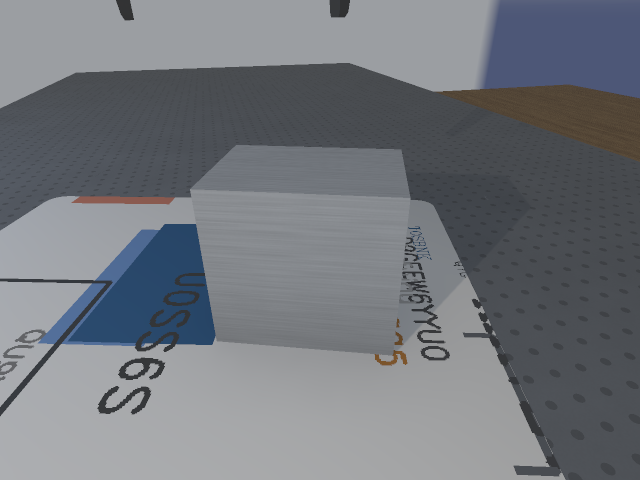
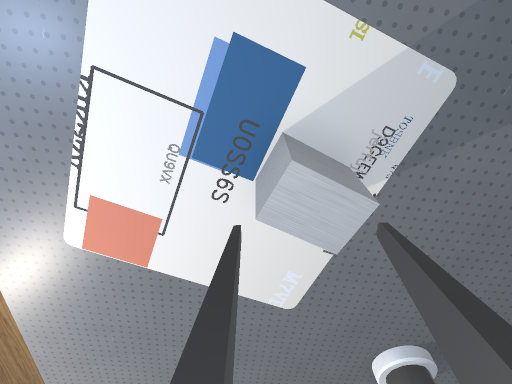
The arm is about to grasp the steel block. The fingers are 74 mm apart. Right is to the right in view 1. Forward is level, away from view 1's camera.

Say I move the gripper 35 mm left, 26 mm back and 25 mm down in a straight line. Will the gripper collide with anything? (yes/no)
no
